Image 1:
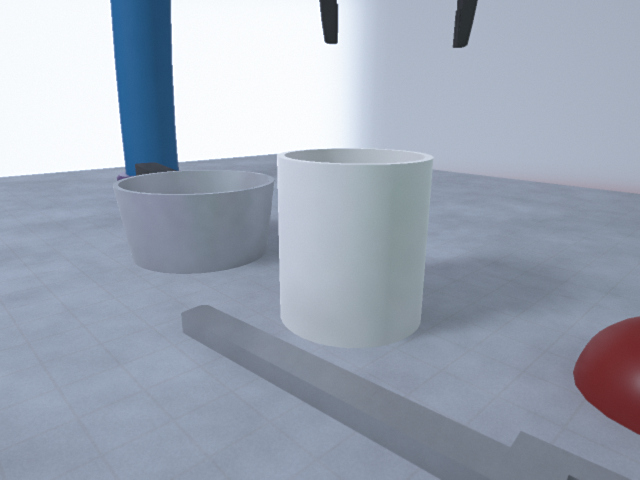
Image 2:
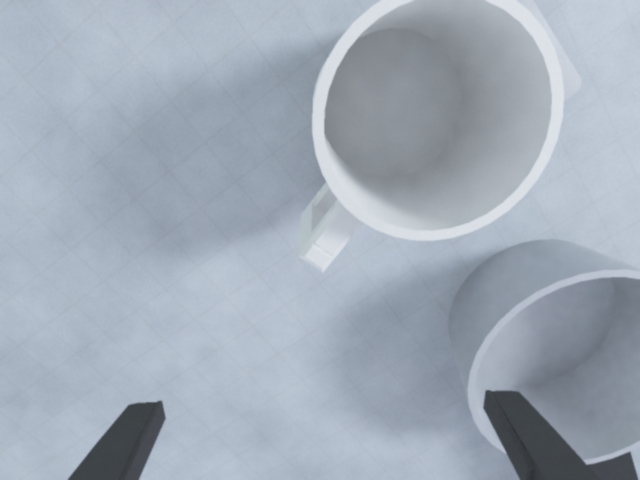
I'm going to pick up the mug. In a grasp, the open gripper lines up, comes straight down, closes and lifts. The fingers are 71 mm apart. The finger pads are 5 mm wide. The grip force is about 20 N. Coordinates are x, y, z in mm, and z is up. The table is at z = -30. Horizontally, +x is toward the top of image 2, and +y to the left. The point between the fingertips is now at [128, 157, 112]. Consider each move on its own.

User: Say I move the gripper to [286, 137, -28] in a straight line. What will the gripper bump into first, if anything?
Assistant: The mug

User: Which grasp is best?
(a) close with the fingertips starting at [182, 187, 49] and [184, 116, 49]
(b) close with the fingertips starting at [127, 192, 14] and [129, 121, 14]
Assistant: (a)

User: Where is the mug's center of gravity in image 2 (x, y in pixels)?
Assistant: [395, 124]

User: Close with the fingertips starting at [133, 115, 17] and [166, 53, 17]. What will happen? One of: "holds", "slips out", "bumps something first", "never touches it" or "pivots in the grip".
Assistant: never touches it

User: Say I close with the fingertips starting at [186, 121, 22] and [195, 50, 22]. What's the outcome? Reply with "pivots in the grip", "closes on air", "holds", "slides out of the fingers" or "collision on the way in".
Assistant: holds

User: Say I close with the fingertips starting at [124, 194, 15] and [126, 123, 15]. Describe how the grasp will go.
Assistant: It slips out as the fingers close.

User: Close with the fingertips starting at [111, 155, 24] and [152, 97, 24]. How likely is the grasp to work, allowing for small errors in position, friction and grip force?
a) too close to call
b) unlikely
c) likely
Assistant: b

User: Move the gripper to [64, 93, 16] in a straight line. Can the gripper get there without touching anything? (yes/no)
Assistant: yes

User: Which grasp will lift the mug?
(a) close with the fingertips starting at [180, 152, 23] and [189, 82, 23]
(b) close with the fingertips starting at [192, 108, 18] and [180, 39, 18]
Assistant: (b)
